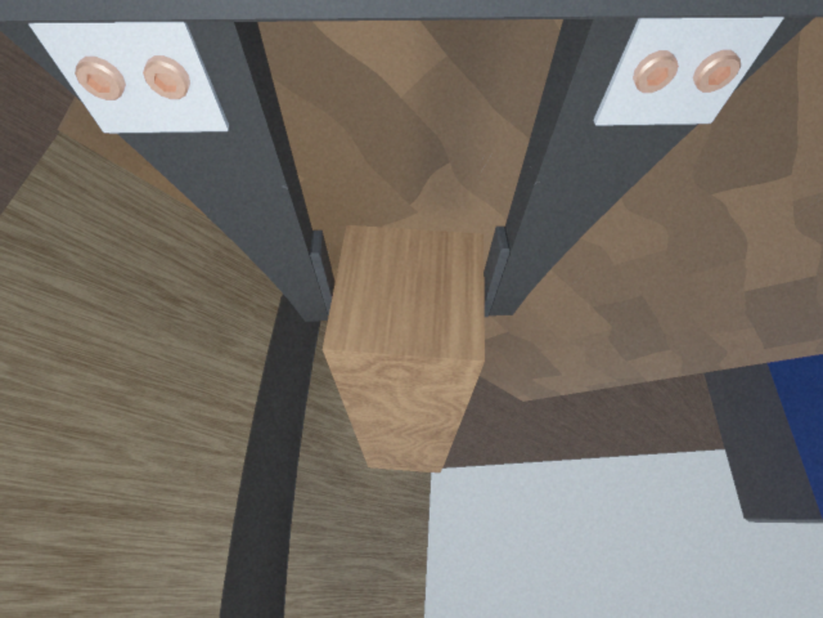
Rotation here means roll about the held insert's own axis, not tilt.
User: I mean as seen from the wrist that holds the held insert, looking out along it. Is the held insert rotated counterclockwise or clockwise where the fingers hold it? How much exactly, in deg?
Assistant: clockwise, 7 degrees
